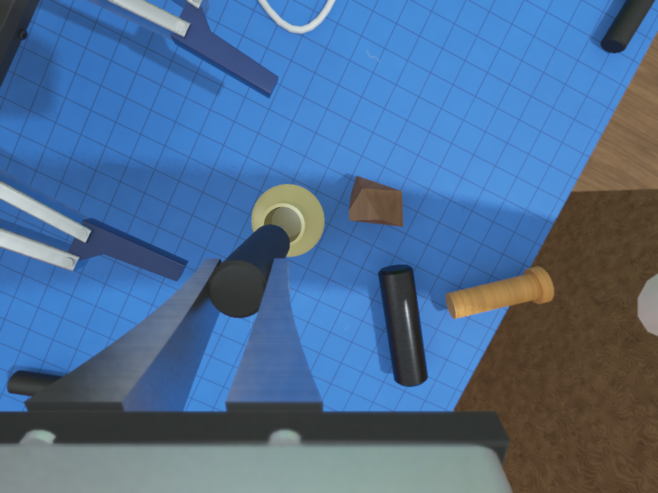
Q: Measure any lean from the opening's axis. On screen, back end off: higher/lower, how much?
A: Lower, 5°
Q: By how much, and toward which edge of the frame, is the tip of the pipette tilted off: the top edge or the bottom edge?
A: 5° toward the top edge
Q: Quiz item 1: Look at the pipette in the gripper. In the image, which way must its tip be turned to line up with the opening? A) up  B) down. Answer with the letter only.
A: B
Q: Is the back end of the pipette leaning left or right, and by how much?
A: Left, 2°
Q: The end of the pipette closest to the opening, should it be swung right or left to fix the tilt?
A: It should be swung left.
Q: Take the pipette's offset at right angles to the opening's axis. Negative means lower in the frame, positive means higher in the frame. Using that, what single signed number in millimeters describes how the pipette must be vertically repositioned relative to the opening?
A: +1.0 mm
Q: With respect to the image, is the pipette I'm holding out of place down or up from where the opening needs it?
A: down
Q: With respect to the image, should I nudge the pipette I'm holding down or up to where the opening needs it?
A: up
